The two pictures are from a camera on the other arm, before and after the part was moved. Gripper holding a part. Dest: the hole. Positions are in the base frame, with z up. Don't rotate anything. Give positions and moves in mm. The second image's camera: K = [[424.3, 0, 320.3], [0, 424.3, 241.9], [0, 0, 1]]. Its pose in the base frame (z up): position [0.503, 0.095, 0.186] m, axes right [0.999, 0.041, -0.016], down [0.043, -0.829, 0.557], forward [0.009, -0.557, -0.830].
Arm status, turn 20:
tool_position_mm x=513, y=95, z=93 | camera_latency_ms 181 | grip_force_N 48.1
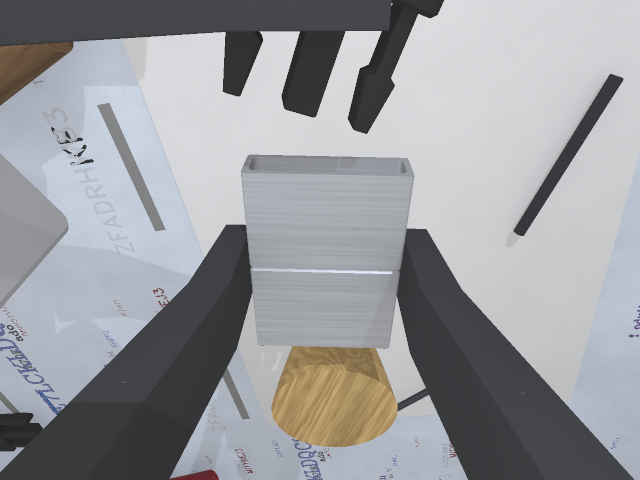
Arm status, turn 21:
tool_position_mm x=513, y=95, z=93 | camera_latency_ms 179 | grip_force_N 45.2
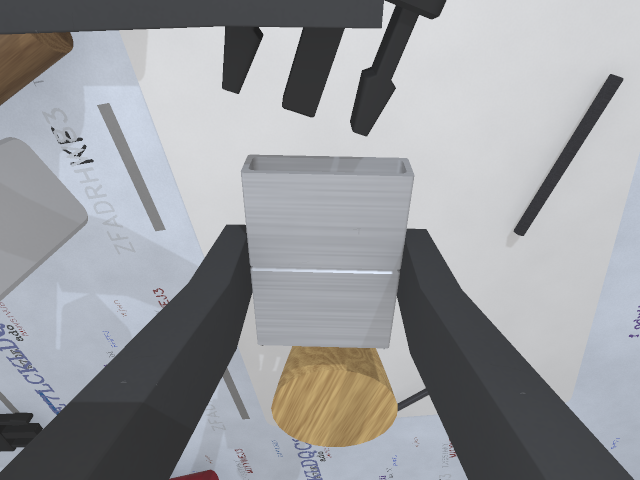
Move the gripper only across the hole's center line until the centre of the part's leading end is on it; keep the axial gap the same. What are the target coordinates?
x=520, y=95, z=93
